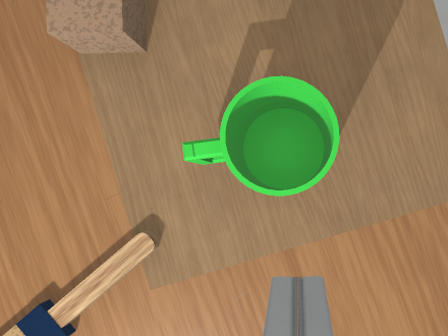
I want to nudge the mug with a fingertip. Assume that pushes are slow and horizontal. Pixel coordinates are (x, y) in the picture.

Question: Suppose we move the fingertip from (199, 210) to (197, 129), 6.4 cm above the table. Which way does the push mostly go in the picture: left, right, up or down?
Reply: up

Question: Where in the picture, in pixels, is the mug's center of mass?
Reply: (274, 145)

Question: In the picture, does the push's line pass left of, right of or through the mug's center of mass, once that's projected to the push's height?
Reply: Left of it

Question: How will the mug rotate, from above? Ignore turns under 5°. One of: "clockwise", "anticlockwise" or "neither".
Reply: clockwise
